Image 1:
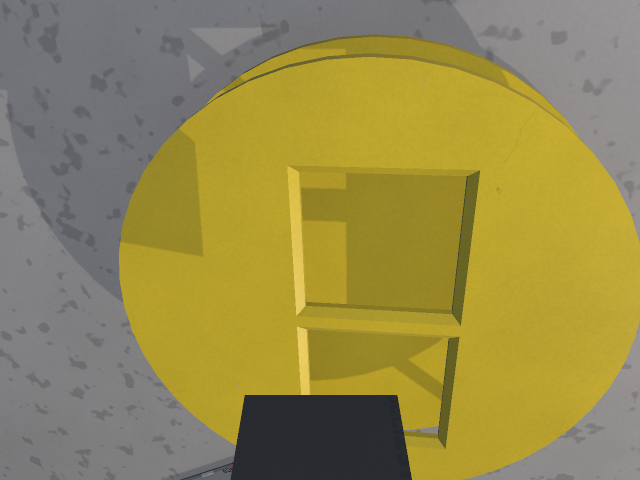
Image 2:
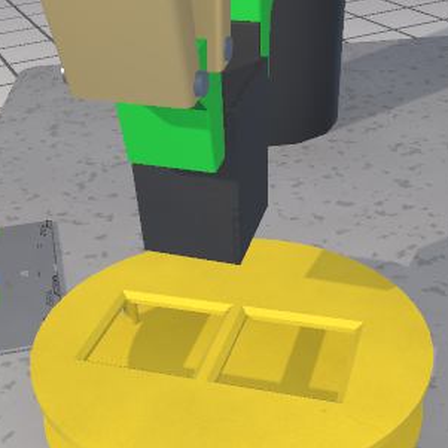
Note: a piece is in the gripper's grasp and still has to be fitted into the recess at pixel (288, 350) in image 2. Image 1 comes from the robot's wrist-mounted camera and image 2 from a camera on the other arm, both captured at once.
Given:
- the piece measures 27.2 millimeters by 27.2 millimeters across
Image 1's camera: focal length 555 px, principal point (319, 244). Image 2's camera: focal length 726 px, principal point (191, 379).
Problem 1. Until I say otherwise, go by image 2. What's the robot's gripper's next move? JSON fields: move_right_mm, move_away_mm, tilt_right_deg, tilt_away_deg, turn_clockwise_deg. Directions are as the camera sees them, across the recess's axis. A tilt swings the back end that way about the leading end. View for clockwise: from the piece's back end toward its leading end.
{"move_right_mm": 22.3, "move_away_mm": -15.5, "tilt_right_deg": 0, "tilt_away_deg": 8, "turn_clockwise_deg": -1}
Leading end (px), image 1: (321, 448)
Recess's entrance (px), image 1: (379, 250)
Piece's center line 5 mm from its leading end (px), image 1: (321, 470)
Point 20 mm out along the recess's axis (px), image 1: (374, 305)
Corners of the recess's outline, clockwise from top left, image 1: (297, 174), (468, 179), (452, 318), (304, 309)
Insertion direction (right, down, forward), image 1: [0.13, -0.50, 0.86]
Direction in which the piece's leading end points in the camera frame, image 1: [0.00, -0.47, 0.88]
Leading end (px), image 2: (207, 228)
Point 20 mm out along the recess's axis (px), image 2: (289, 291)
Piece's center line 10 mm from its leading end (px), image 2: (205, 197)
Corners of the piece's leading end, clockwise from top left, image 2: (178, 195), (267, 206), (240, 265), (144, 250)
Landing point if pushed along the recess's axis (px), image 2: (212, 320)
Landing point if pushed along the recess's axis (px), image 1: (338, 341)

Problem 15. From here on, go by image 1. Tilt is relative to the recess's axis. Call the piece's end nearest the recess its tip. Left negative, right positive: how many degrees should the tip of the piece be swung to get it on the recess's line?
7°

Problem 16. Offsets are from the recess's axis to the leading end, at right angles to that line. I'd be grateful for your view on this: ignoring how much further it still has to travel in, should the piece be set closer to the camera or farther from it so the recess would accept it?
closer

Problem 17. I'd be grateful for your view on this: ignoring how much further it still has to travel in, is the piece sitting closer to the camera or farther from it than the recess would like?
farther
